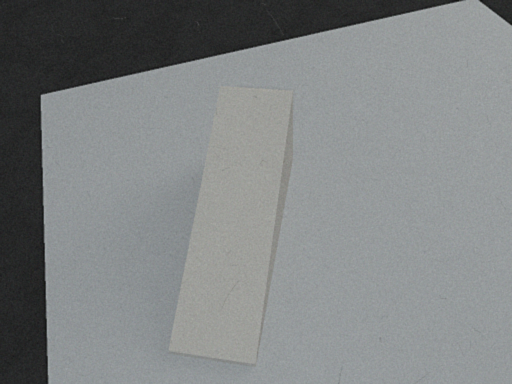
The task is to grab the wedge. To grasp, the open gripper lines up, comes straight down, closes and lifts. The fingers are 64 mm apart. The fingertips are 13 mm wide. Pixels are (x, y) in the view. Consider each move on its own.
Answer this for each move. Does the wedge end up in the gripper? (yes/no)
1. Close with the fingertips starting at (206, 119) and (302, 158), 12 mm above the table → no
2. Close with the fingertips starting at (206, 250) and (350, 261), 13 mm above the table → no
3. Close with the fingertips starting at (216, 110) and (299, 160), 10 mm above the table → no
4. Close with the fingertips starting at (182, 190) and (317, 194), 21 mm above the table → yes
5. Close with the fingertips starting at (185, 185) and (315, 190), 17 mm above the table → yes
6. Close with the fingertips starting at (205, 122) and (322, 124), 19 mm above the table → no
